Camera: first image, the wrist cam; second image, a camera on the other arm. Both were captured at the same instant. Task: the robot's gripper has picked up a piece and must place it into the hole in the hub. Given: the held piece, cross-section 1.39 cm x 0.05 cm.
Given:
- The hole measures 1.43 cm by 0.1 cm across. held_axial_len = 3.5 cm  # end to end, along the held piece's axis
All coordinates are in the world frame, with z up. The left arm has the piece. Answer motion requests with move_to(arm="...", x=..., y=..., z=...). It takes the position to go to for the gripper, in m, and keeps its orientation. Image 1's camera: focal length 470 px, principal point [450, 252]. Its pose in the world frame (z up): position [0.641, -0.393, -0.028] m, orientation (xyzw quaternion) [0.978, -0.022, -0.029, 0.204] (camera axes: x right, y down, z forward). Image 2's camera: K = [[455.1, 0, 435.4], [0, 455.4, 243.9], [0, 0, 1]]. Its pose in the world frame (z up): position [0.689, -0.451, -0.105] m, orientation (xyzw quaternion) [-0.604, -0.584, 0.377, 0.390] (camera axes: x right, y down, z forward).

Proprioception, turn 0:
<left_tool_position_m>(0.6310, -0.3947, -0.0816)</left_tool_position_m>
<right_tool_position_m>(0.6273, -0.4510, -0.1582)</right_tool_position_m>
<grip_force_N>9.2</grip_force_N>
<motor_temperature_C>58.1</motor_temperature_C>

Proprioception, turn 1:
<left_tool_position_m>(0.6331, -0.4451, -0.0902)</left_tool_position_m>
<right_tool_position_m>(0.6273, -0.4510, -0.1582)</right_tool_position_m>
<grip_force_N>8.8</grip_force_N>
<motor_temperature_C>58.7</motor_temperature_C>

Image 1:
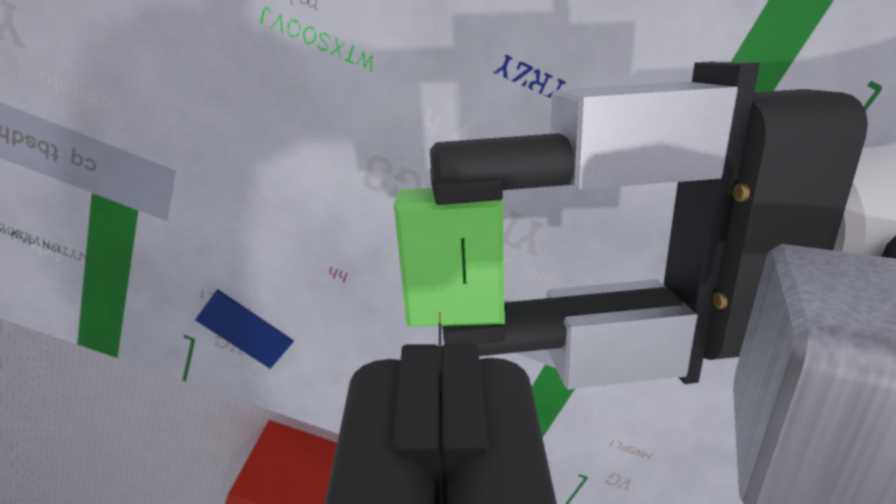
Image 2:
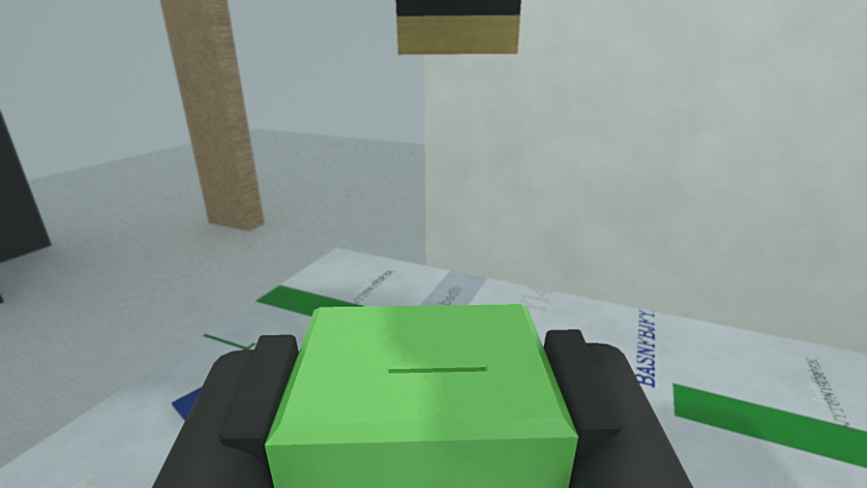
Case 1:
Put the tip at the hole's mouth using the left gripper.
move_to(arm="left", x=0.6367, y=-0.4476, z=-0.1329)
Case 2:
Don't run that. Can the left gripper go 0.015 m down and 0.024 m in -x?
move_to(arm="left", x=0.6091, y=-0.4451, z=-0.1052)
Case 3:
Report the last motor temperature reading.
58.7 C
